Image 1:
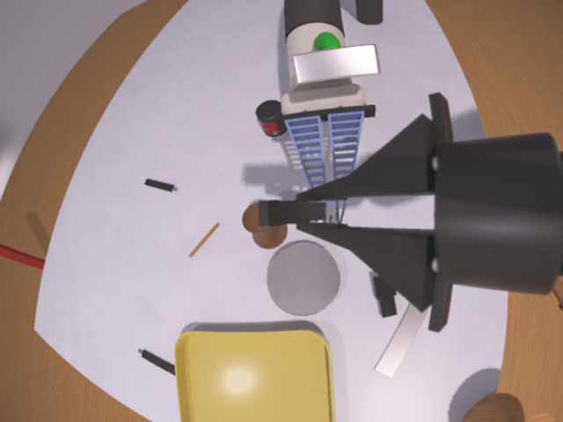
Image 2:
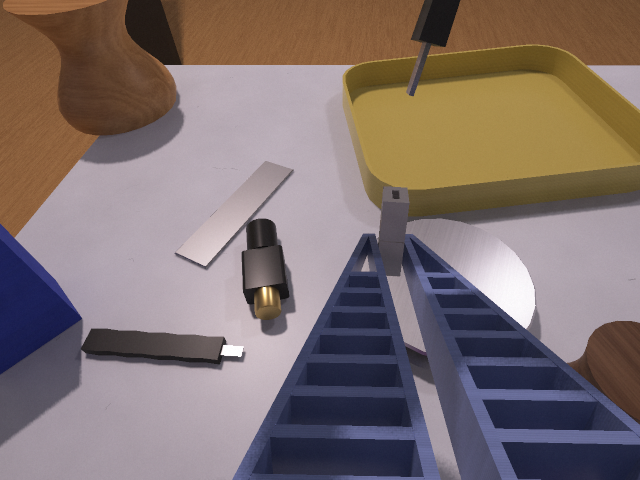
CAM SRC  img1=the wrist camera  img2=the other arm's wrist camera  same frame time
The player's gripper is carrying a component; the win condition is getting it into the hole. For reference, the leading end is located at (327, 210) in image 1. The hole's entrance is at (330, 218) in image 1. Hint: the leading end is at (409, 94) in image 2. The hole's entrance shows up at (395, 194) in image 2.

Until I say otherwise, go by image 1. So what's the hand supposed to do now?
Tilt the component's tail end 14° right, pivoting on its leading end. Twist it 4° clockwise, as seen from its tail end. Move the component 6 mm down in the image. Then slide it straight in.
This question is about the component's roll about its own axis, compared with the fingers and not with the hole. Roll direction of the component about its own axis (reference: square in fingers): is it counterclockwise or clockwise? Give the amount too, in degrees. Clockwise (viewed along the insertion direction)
Can't tell exactly from this view: somewhere between 12° clockwise and 19° counterclockwise. A closer look or another angle would help.
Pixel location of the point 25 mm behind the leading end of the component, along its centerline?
(314, 211)
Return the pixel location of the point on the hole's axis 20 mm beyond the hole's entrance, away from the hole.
(328, 218)
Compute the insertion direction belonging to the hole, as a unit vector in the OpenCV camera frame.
[0.29, 0.02, 0.96]
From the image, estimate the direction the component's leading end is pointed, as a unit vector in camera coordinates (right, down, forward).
[0.50, -0.01, 0.87]
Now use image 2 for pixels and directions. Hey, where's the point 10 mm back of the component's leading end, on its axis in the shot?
(425, 48)
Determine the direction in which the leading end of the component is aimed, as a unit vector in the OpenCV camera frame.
[-0.24, 0.85, 0.46]
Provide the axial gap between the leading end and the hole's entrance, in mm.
27
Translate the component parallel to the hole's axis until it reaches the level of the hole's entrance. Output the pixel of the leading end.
(397, 202)
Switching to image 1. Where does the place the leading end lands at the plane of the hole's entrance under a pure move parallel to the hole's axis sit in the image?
(330, 211)
